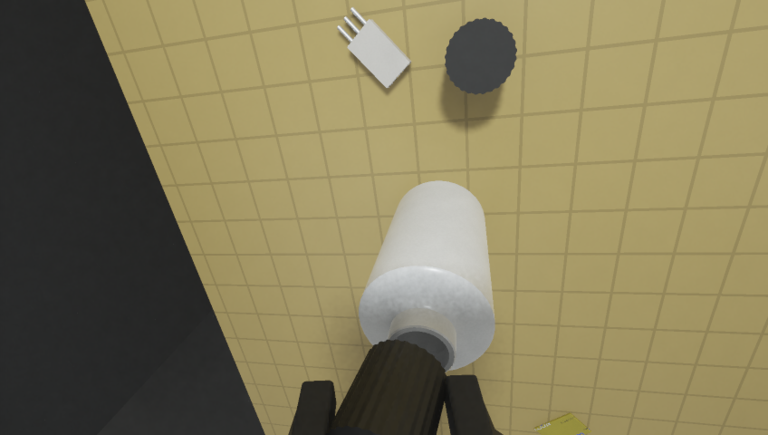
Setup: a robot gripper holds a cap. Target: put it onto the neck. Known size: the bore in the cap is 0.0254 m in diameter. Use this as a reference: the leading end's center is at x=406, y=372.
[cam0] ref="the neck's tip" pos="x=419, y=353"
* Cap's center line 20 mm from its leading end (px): x=385, y=426
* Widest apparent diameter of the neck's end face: 69 px
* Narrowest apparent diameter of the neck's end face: 48 px
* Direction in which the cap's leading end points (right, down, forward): [0.34, -0.43, 0.84]
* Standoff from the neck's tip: 5.7 mm
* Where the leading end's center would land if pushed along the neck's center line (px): x=408, y=359
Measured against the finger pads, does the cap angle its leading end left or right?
Right
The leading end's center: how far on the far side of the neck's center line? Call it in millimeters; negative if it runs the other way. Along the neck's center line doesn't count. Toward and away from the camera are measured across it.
+4.1
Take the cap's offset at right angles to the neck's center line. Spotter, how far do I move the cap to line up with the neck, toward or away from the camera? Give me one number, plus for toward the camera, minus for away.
+4.1 mm
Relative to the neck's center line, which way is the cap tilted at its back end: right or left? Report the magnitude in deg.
Left, 9 deg
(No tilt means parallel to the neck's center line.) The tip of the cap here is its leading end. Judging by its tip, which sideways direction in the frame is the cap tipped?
Right
